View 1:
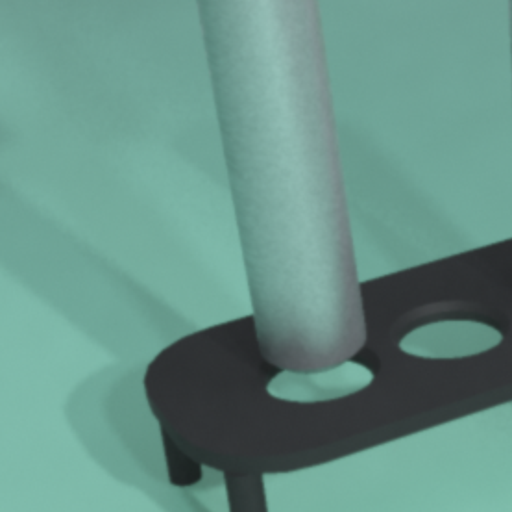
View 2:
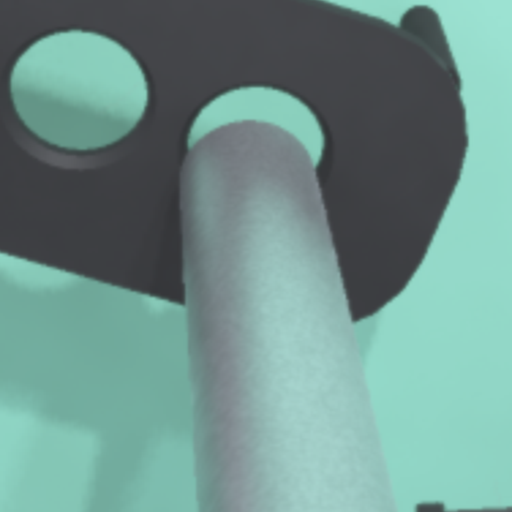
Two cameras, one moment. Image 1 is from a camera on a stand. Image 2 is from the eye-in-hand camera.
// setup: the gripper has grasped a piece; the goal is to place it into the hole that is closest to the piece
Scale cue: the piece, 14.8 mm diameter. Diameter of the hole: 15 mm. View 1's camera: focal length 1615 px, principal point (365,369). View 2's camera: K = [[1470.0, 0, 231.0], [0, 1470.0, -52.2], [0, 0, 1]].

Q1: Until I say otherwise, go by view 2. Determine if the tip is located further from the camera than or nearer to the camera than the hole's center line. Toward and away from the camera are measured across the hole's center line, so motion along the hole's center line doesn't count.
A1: further
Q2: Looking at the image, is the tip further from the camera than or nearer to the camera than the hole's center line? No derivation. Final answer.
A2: further
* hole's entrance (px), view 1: (318,369)
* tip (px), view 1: (314,353)
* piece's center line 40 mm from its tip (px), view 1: (270,81)
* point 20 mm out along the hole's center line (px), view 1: (302,236)
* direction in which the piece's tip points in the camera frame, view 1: [0.12, 0.84, 0.53]
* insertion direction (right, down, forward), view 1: [0.09, 0.87, 0.48]
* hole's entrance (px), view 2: (255,153)
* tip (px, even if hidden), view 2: (246,173)
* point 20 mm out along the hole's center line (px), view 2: (259,251)
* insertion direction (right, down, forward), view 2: [0.00, -0.34, 0.94]
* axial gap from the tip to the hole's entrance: 1.6 mm
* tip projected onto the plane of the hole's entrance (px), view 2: (245,166)
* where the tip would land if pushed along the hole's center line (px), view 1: (316,363)
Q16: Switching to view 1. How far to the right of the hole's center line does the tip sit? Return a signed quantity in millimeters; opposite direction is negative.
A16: -0.2
